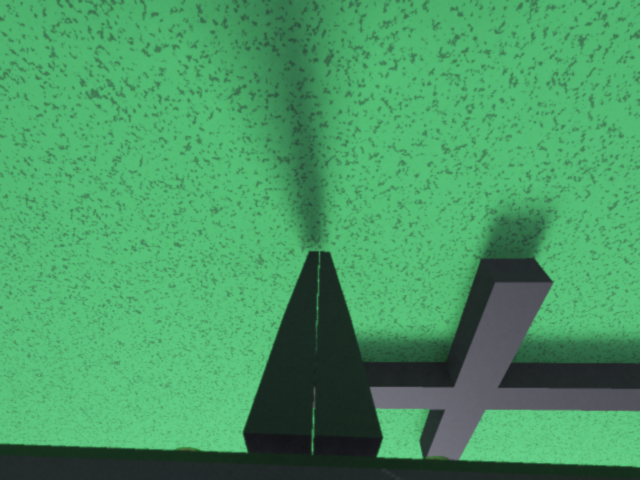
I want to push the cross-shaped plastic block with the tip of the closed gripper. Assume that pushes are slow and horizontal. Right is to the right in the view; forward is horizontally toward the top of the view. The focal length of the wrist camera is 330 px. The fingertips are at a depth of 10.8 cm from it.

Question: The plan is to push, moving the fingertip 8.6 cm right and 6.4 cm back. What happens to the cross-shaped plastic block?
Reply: It slides, and turns clockwise by about 15° (seen from above).

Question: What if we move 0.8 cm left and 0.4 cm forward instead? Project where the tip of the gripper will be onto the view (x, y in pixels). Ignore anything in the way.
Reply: (294, 261)
